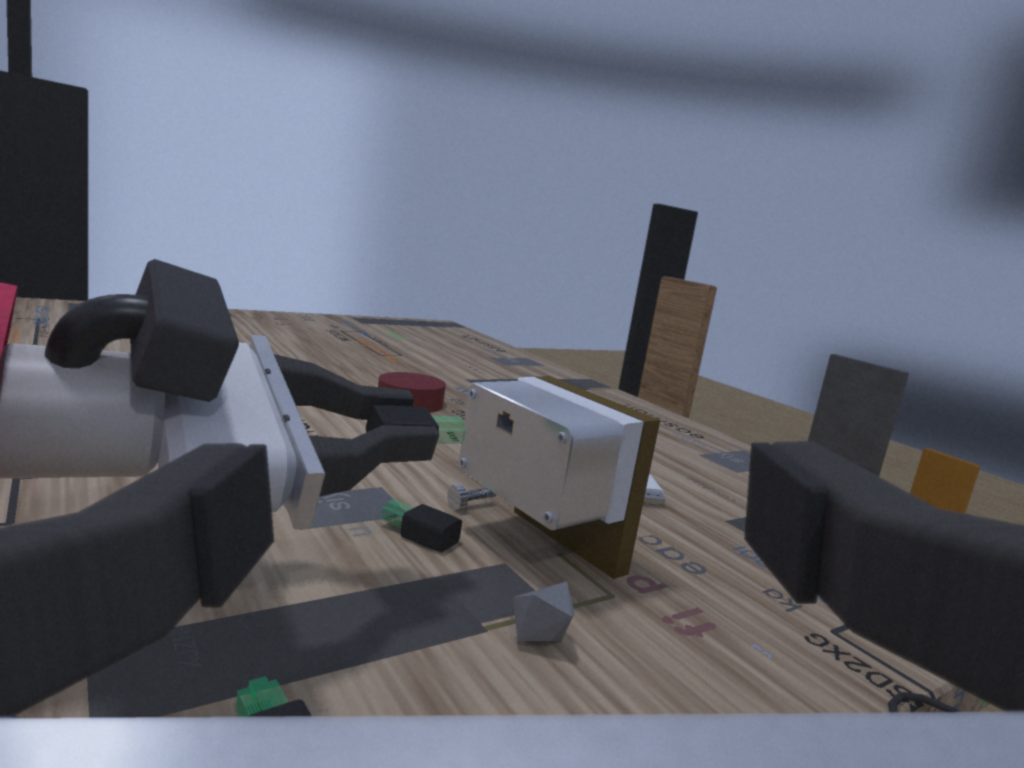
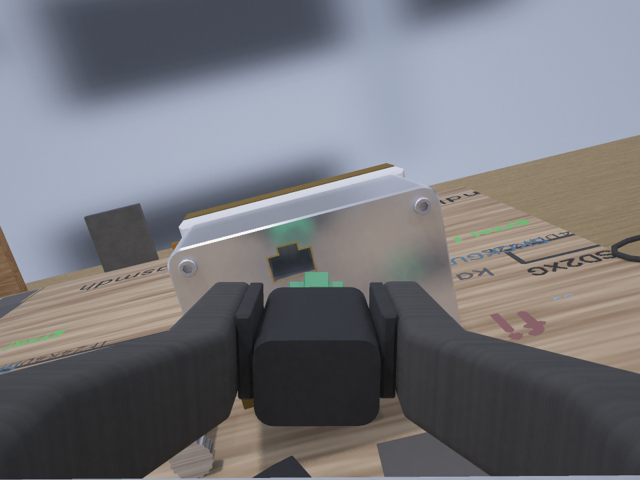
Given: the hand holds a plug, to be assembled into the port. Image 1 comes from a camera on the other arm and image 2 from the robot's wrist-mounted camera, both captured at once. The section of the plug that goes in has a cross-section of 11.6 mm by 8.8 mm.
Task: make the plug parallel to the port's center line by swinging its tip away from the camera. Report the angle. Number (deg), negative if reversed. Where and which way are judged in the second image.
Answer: -4
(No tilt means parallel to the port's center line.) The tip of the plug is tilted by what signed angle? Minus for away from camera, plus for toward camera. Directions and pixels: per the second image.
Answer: -4°
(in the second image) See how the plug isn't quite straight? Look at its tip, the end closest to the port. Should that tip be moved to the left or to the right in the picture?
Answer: Left
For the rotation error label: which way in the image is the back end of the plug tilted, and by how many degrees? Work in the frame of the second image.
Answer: Left, 6°
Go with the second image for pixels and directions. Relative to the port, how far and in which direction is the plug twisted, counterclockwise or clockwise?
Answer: It's twisted 14° clockwise.
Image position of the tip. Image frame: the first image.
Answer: x=459, y=430
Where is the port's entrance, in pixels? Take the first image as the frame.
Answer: x=504, y=424
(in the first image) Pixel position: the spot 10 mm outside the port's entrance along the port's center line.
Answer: x=487, y=425
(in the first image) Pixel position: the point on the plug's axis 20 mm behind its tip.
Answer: x=417, y=429
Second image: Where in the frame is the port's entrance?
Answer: x=292, y=264
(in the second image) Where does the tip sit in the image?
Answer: x=316, y=295
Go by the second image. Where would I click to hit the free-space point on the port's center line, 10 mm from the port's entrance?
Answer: x=294, y=275
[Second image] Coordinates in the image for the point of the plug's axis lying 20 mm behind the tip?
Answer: x=316, y=330
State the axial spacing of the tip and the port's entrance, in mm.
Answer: 28
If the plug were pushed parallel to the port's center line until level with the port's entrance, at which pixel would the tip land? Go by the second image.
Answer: x=304, y=260
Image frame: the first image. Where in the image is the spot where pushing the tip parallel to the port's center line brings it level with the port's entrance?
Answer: x=509, y=425
